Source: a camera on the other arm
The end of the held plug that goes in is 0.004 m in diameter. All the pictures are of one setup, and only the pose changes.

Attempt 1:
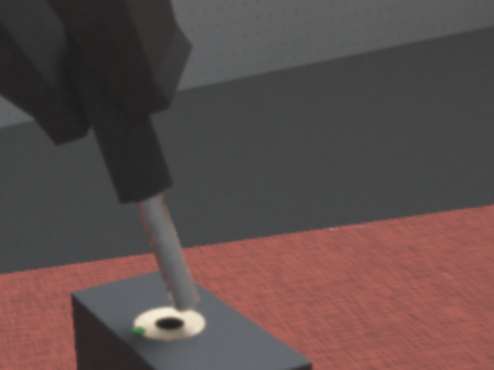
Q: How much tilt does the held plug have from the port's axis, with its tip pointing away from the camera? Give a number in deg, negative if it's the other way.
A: -10
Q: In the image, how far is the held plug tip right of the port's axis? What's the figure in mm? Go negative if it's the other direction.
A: 2.8

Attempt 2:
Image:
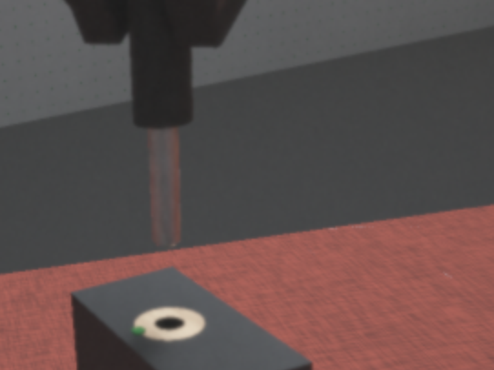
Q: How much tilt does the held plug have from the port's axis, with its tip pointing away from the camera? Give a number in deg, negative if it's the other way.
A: 0
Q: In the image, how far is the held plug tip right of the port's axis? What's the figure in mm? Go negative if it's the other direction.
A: 0.0

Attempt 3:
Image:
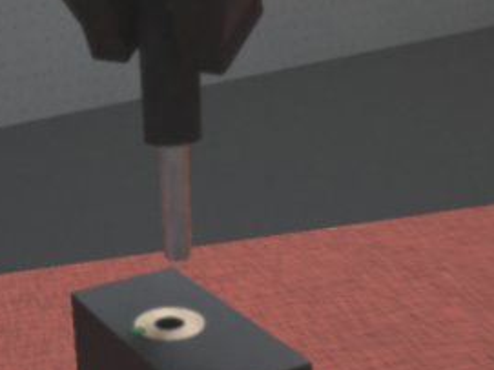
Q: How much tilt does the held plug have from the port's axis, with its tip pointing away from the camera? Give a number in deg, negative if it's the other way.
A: -2
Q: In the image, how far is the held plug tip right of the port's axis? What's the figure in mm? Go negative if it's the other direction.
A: 1.5

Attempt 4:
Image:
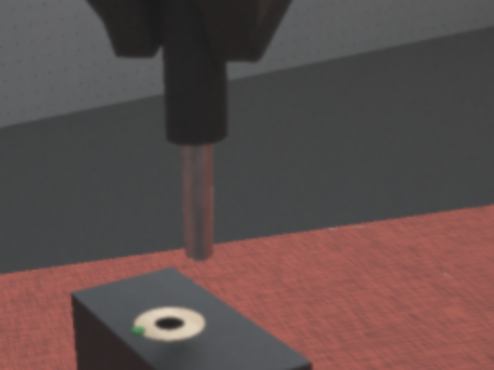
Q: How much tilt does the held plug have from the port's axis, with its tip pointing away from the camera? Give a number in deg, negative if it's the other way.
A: 3
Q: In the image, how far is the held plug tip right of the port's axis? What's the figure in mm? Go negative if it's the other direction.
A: 4.5

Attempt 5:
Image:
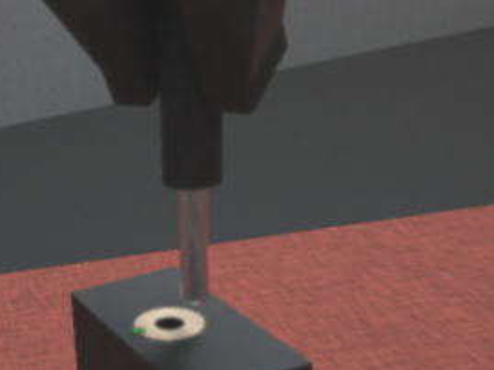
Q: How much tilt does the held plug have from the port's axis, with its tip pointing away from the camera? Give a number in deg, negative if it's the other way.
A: 0
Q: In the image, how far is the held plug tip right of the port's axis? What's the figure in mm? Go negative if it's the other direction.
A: 3.7

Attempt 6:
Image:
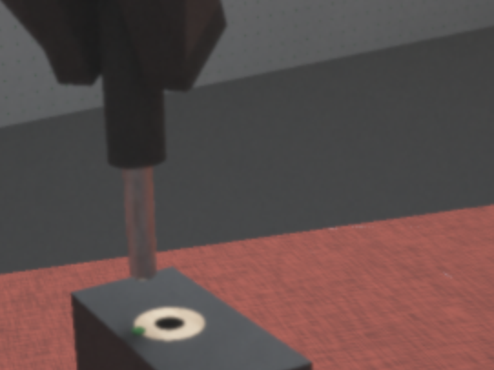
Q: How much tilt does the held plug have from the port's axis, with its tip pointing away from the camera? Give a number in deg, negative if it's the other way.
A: 1
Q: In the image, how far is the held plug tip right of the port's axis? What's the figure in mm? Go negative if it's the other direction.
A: -3.5

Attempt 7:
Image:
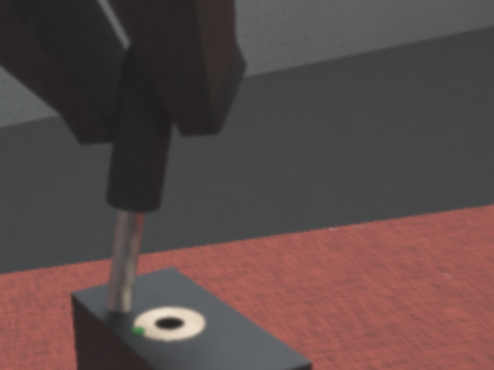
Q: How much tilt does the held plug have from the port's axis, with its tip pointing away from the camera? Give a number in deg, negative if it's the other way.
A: 2
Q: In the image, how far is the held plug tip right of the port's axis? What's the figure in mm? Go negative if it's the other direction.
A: -7.7

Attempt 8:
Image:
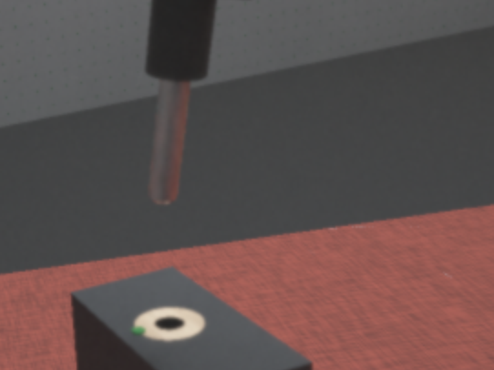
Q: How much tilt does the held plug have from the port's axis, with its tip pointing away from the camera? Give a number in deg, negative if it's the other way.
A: 4
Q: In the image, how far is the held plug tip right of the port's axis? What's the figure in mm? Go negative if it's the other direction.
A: -0.5
